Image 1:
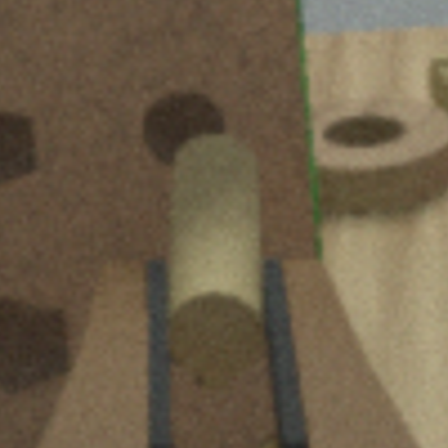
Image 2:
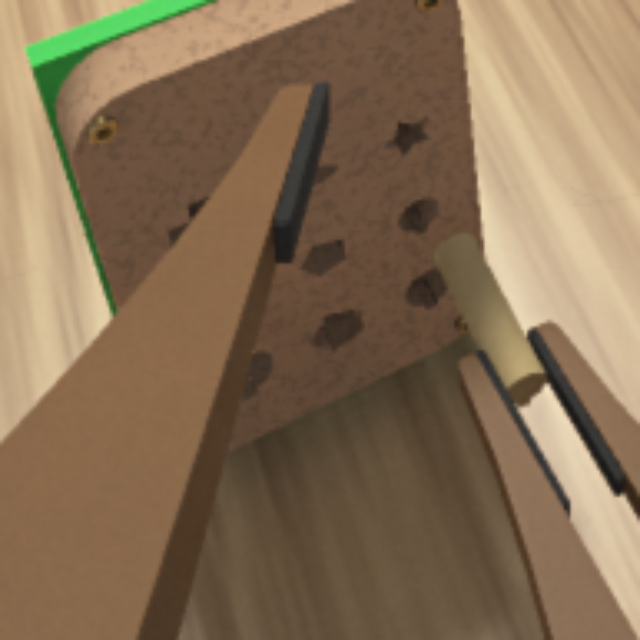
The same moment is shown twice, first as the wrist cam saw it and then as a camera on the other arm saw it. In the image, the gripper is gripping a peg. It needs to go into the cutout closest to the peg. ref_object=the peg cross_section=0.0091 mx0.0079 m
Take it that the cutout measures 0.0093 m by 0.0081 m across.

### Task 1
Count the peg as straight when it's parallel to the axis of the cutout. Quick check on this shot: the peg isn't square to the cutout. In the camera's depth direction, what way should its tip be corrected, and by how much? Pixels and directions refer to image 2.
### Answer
Away from the camera, 2°

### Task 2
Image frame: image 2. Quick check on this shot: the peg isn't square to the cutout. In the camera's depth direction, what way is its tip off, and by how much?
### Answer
Toward the camera, 2°

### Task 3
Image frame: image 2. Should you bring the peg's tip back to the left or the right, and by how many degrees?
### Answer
The left, 3°

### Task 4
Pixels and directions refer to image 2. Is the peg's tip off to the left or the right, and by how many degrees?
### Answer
The right, 3°

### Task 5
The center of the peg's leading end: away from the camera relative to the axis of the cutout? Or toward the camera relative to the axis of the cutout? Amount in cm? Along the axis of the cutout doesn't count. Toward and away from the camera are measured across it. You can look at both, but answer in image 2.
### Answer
Away, 0.13 cm

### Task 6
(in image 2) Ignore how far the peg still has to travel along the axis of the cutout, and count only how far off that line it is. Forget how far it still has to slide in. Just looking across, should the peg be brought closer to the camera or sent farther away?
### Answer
closer
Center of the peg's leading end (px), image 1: (215,172)
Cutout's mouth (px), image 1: (184,130)
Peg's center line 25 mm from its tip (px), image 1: (215,309)
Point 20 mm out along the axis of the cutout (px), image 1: (188,216)
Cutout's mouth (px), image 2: (419,215)
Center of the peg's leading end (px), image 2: (454,249)
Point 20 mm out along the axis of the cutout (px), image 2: (467,299)
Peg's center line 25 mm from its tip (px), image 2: (515,367)
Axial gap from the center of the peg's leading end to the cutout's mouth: 0.92 cm
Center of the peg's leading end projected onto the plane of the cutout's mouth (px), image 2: (432,211)
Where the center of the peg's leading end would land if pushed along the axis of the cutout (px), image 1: (211,134)

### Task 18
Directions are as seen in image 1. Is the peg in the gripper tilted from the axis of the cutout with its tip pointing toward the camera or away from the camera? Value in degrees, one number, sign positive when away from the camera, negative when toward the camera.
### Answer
-3

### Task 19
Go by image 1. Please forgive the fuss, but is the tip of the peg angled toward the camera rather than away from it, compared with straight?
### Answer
Yes
